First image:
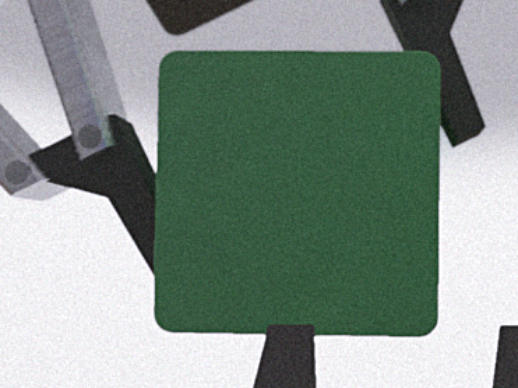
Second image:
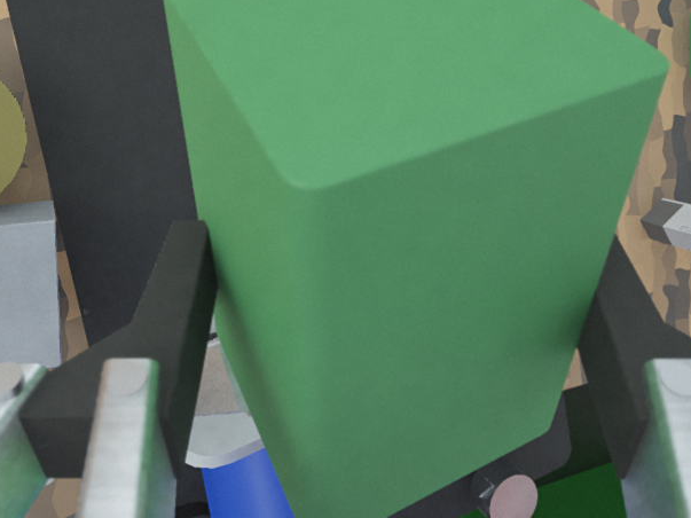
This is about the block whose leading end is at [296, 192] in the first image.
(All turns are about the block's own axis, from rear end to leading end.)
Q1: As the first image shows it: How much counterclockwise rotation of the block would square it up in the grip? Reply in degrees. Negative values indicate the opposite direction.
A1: +27
